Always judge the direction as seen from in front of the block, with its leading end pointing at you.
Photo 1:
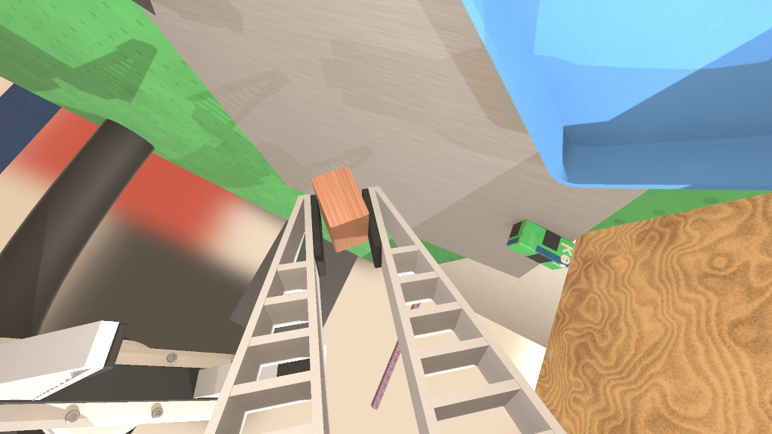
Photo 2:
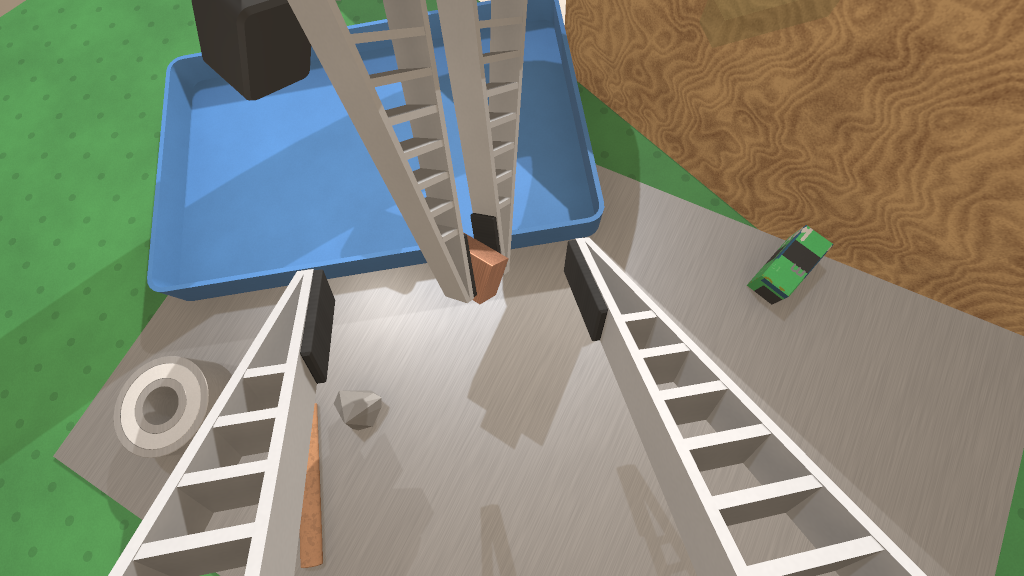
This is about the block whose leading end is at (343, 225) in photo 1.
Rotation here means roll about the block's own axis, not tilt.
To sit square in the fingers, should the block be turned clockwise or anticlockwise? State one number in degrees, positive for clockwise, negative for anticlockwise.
-13
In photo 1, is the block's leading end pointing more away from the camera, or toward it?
away
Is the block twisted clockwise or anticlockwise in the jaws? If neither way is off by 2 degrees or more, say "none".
clockwise
